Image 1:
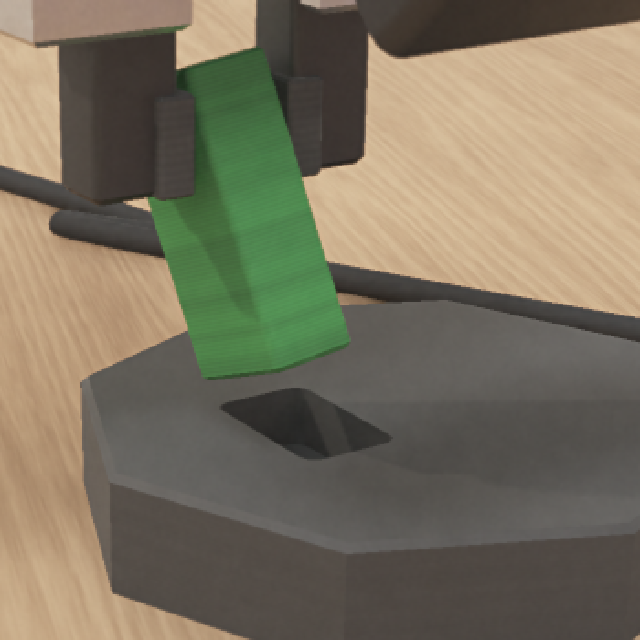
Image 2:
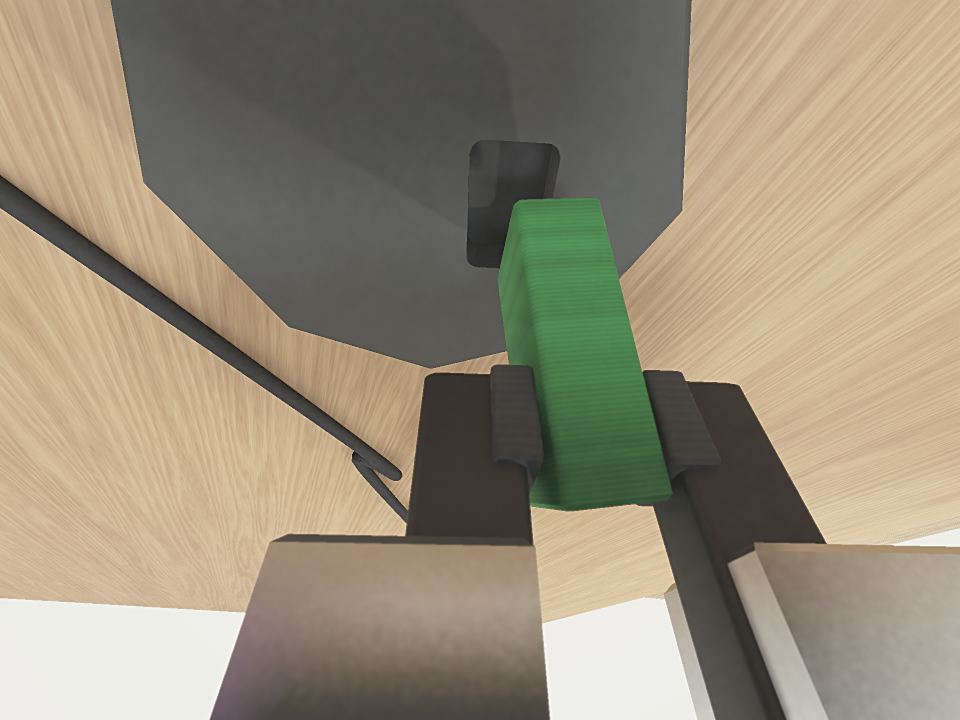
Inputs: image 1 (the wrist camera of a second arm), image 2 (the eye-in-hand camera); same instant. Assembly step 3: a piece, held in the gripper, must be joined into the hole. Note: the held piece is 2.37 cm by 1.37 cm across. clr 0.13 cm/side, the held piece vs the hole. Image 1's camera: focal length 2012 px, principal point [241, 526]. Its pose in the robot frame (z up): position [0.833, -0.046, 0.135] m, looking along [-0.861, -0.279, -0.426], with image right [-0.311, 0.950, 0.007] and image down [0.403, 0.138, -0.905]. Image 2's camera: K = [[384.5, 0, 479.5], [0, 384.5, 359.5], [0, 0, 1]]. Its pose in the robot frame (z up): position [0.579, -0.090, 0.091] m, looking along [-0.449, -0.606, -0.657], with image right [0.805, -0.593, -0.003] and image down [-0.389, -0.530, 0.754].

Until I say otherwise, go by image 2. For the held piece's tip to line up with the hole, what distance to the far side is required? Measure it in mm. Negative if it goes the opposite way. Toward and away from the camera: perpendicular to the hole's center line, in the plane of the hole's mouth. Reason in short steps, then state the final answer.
Image 2: tip at [541, 243], hole at [508, 213]
Image 1: tip at [276, 364], hole at [304, 422]
Let g be the gap along the axis, d the offset away from image 2's camera, and s the offset to the right in image 2
s ≈ 5.2 mm
In image 2 it looks 5.8 mm out along the axis: 0.47 g + 0.88 d - 0.06 s = 5.8
In image 1 it looks 8.5 mm out along the axis: 0.93 g + 0.25 d - 0.29 s = 8.5
Solving: g = 10.4 mm, d = 1.4 mm
=> -1.4
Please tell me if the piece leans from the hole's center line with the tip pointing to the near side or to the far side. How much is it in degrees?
23° to the near side
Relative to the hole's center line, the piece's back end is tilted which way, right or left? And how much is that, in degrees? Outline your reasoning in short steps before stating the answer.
Tip at [541, 243]
30 mm back along its center line: [570, 405]
If it were straight, that would be at [564, 371]
The difference has a component of 5.0 px right
At about 7.16 px/mm, that's 5.0 / 7.16 = 0.7 mm
Its back end leans asin(0.7 / 30) = 1° that way, so its tip points left
=> 1° right
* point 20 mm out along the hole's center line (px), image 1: [307, 296]
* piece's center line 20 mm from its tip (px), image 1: [236, 233]
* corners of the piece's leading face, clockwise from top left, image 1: [207, 381], [273, 356], [349, 346], [280, 372]
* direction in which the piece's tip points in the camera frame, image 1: [0.29, 0.94, 0.17]
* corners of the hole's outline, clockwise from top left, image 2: [469, 138], [563, 144], [538, 270], [465, 266]
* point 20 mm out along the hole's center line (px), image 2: [514, 274]
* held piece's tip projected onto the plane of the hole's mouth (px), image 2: [535, 213]
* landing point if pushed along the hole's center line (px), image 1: [275, 429]
